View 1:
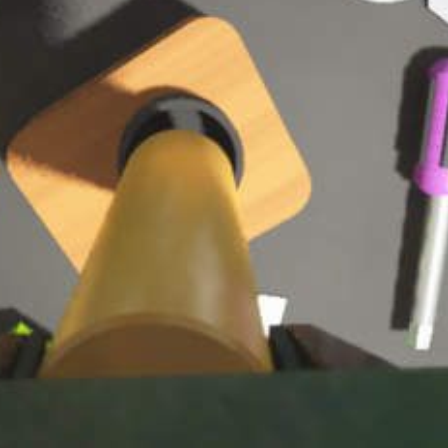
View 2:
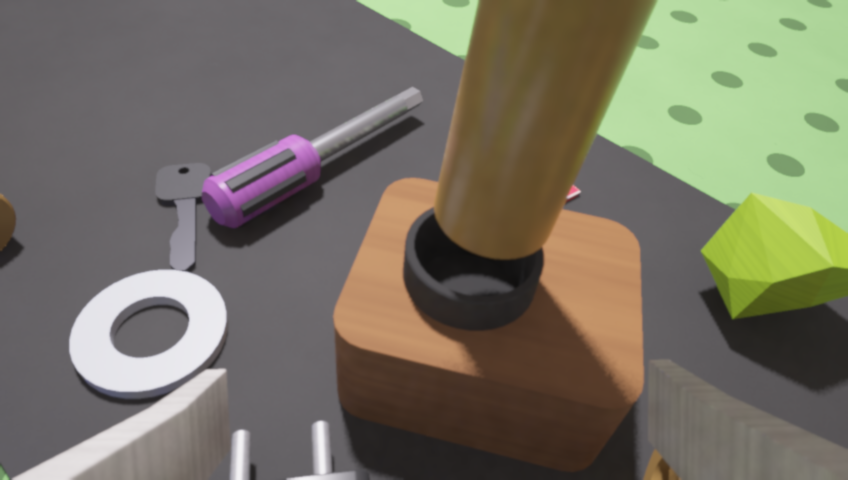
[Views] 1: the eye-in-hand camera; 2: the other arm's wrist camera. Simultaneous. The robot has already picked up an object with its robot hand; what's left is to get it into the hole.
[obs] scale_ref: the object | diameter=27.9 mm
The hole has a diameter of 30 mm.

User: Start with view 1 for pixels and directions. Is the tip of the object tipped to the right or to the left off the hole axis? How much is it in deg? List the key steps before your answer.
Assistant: Tip at (178, 185)
50 mm back along its center line: (170, 260)
If it were straight, that would be at (191, 259)
The difference has a component of 20.2 px to the left
At about 5.56 px/mm, that's 20.2 / 5.56 = 3.6 mm
Its tail end leans asin(3.6 / 50) = 4° that way, so its tip points to the right
Final answer: Right, 4 deg
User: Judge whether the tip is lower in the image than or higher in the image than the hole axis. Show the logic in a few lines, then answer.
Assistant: Tip at (178, 185), hole at (181, 164)
Gap along the axis ≈ 11.4 mm
Pushed straight in, it lands at (176, 174)
Its miss has a component of 9.4 px toward the bottom of the picture
Scale that way ≈ 3.69 px/mm
Offset = 9.4 / 3.69 = 2.5 mm
Final answer: Lower
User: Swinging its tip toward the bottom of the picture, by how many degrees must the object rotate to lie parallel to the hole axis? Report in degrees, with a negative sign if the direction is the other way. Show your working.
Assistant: Tip at (178, 185)
50 mm back along its center line: (170, 260)
If it were straight, that would be at (191, 259)
The difference has a component of 1.1 px toward the bottom of the picture
At about 5.19 px/mm, that's 1.1 / 5.19 = 0.2 mm
Its tail end leans asin(0.2 / 50) = 0° that way
Final answer: 0
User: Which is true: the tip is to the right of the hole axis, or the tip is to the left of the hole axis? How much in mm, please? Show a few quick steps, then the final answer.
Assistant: Tip at (178, 185), hole at (181, 164)
Gap along the axis ≈ 11.4 mm
Pushed straight in, it lands at (176, 174)
Its miss has a component of 4.6 px to the left
Scale that way ≈ 3.72 px/mm
Offset = 4.6 / 3.72 = 1.2 mm
Final answer: Left, 1.2 mm
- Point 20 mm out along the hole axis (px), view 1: (185, 184)
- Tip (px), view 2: (493, 211)
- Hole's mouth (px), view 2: (475, 247)
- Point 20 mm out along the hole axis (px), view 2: (488, 185)
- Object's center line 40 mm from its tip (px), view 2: (543, 61)
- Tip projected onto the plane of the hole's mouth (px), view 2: (485, 244)
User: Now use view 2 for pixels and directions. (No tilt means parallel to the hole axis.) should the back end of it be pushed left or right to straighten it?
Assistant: left
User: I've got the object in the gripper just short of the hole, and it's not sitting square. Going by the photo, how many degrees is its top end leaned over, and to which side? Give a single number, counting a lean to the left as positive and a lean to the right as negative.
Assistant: -4°
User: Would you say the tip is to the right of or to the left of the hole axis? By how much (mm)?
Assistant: Right, 2.4 mm
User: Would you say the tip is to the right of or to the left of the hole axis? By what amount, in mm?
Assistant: Right, 2.4 mm
